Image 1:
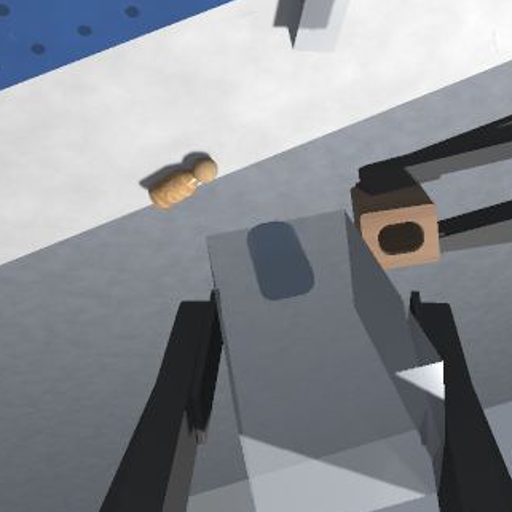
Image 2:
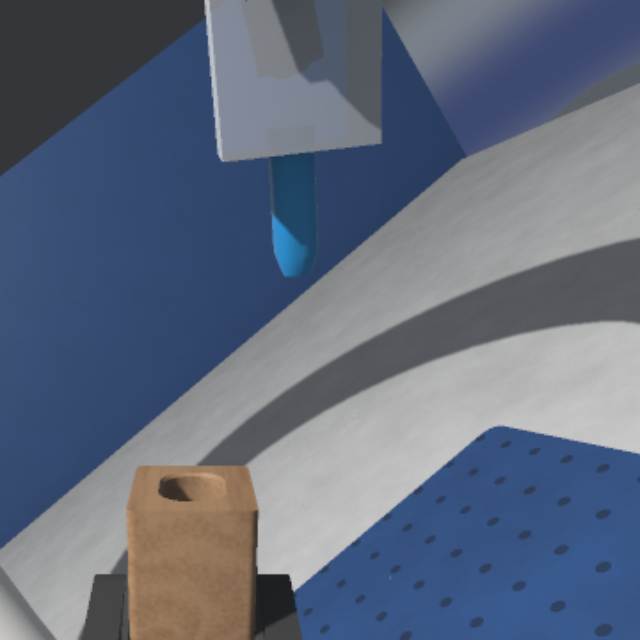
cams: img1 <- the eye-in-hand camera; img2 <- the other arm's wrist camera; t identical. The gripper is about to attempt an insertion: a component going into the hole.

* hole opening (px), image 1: x=400, y=238
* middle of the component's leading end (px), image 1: x=268, y=232
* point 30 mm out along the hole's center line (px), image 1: x=425, y=289
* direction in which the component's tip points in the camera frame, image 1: [-0.23, -0.40, 0.89]
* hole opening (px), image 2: x=192, y=486
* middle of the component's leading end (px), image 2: x=296, y=272
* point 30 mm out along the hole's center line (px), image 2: x=193, y=243
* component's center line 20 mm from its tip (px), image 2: x=290, y=133
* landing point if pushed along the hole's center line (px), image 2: x=289, y=431
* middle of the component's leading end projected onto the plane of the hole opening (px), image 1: x=270, y=194
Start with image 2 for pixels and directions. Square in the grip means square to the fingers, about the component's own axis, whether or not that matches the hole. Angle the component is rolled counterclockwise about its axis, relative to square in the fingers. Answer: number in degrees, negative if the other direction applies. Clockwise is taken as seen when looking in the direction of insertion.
6.9
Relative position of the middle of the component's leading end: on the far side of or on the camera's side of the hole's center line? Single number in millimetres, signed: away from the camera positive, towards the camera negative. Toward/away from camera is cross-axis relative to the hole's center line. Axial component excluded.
32
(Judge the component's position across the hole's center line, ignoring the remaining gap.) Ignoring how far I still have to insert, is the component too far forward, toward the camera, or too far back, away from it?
It's too far back.
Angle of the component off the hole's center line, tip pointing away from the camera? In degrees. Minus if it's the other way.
9.2
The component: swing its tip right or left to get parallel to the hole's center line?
left
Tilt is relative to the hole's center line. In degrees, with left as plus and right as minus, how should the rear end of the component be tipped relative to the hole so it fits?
-5.7°
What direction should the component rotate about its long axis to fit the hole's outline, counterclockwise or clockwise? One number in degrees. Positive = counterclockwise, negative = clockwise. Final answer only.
0.6
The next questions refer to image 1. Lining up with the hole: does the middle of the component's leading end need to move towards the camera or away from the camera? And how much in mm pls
20 mm away
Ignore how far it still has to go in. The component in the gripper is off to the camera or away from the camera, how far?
To the camera, 20 mm.
